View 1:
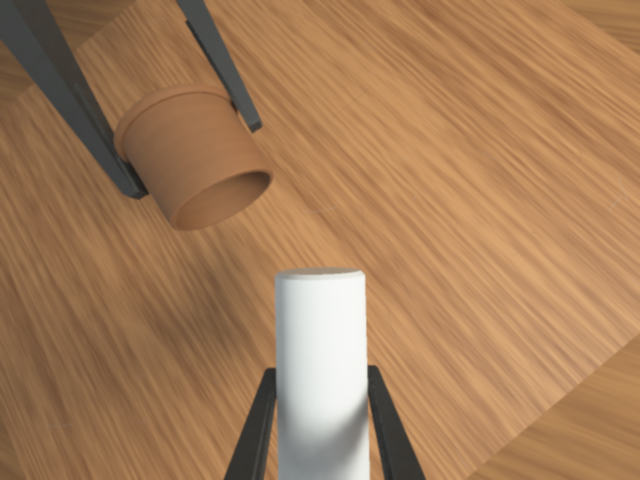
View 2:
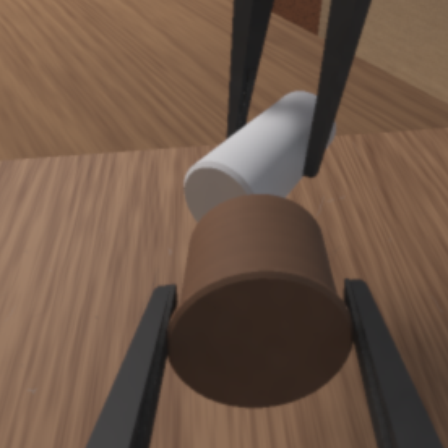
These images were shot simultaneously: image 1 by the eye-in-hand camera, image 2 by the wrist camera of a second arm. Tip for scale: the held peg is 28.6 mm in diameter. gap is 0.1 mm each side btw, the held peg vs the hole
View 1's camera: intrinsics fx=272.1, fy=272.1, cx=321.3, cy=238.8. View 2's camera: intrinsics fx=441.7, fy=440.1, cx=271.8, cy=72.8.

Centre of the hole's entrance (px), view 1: [226, 201]
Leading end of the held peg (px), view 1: [319, 270]
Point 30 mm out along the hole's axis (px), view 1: [283, 290]
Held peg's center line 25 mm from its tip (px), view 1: [321, 348]
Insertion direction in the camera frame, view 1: [-0.54, -0.84, 0.03]
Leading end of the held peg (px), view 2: [217, 204]
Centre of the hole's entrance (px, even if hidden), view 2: [257, 248]
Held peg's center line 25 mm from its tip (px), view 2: [257, 166]
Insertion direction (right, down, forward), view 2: [0.06, 0.35, -0.93]
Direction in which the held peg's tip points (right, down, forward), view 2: [-0.47, 0.30, -0.83]
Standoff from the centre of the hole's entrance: 31.4 mm
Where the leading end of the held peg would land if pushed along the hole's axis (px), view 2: [211, 286]
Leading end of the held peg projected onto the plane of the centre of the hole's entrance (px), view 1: [267, 189]
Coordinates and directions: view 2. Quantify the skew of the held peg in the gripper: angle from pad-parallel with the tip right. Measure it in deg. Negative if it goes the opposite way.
0
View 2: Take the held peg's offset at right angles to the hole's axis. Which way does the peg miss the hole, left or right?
left
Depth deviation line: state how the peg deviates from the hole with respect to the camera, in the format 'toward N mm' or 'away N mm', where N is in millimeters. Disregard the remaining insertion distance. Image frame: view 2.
away 11.3 mm
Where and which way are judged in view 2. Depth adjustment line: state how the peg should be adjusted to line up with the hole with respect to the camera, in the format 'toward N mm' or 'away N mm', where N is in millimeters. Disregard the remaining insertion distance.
toward 11.3 mm
